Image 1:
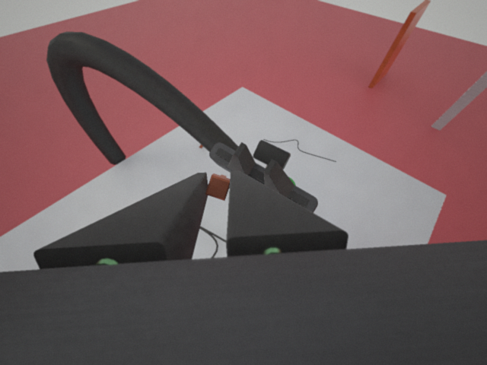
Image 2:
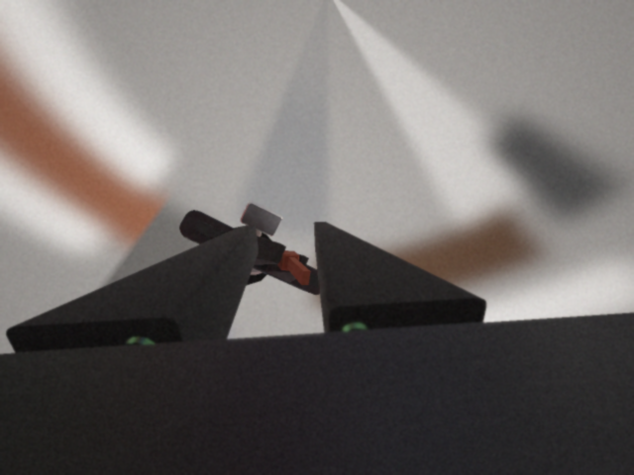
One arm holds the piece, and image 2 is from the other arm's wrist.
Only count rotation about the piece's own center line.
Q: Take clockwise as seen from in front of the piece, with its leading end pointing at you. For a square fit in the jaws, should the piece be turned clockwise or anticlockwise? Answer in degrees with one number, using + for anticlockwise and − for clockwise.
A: -22

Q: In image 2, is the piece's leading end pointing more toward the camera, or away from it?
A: Toward
